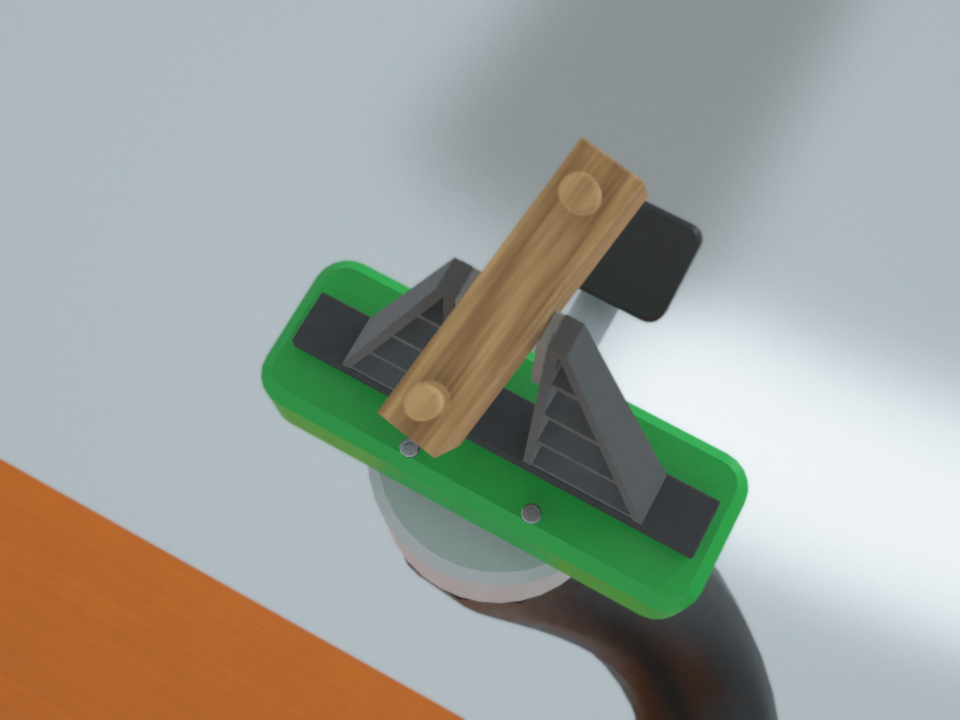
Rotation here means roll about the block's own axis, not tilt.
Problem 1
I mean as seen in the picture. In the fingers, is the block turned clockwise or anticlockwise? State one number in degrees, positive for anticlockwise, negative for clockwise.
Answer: -10
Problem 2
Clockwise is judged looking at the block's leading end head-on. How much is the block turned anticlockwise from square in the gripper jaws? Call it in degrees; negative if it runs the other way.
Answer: -10
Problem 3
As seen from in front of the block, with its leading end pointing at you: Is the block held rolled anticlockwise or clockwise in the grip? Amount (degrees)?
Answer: clockwise, 10°
